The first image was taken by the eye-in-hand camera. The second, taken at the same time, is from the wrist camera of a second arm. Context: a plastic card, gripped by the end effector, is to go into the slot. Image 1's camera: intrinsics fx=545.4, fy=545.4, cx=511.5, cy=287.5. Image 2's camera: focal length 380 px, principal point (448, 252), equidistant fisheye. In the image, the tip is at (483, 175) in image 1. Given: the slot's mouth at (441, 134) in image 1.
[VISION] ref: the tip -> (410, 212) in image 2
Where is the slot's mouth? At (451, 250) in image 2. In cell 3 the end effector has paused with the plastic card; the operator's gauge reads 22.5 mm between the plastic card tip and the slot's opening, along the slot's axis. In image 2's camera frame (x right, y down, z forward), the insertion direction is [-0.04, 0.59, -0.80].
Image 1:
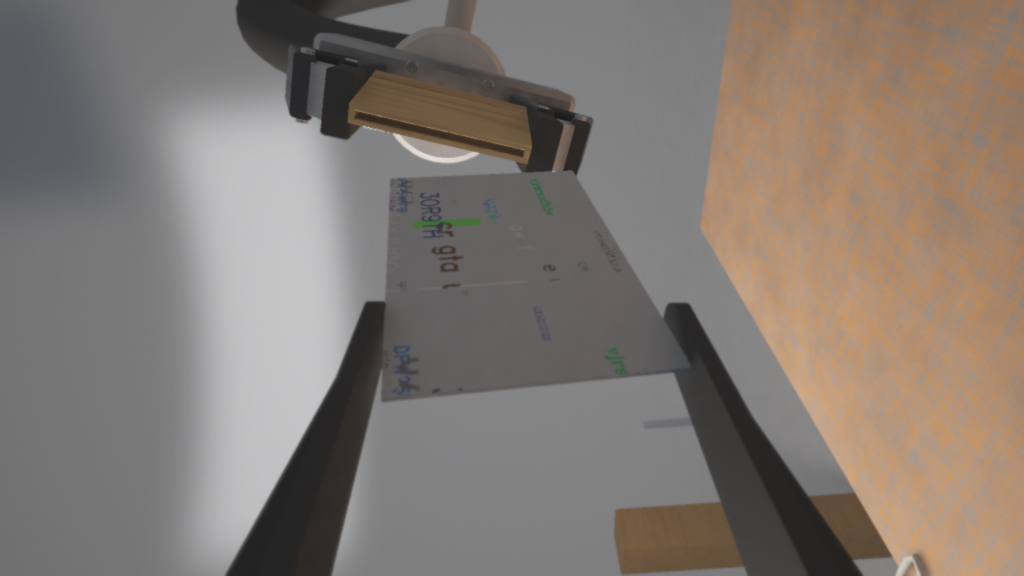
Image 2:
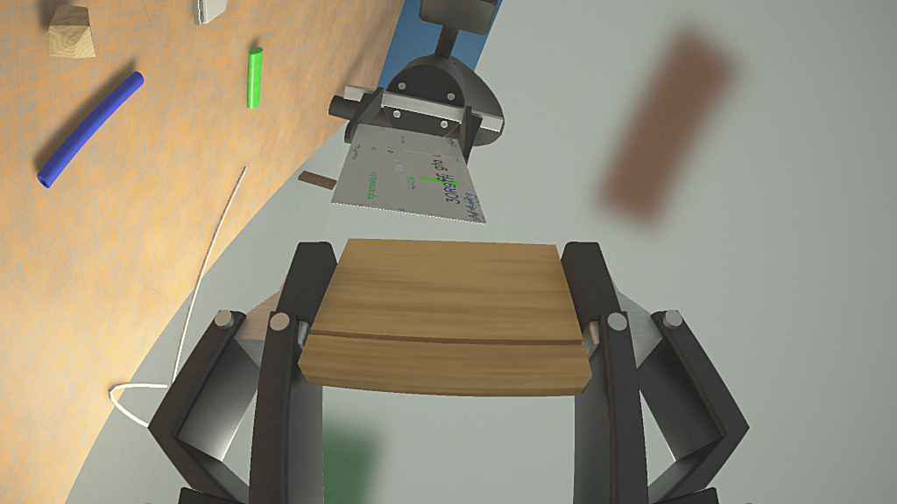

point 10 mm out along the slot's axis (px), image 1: (438, 145)
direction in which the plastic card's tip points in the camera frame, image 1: [-0.16, -0.58, 0.80]
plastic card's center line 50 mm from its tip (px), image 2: (408, 156)
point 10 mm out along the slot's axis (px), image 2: (452, 231)
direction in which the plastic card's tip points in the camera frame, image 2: [0.10, 0.60, -0.80]
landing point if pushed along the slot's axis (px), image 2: (400, 252)
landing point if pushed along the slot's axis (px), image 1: (484, 148)

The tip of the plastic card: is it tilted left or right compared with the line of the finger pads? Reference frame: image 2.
right

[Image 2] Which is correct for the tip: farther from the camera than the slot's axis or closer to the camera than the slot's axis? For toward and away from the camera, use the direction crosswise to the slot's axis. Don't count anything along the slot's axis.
farther

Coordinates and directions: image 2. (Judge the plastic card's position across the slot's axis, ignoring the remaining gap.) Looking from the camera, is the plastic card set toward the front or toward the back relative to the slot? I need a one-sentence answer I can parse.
It is set toward the back.

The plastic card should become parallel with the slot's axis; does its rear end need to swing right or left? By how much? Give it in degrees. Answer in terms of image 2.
right, 8 deg

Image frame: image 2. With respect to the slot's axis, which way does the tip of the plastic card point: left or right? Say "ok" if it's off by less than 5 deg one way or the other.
right

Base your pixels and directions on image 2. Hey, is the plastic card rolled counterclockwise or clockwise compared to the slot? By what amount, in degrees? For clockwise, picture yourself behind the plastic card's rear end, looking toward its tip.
counterclockwise, 13 deg

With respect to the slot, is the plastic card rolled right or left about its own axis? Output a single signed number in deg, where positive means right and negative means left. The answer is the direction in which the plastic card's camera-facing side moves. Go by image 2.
13

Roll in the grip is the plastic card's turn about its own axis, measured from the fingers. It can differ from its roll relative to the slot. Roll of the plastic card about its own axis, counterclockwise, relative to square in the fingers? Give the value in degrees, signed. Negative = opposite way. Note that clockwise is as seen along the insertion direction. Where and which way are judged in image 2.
0
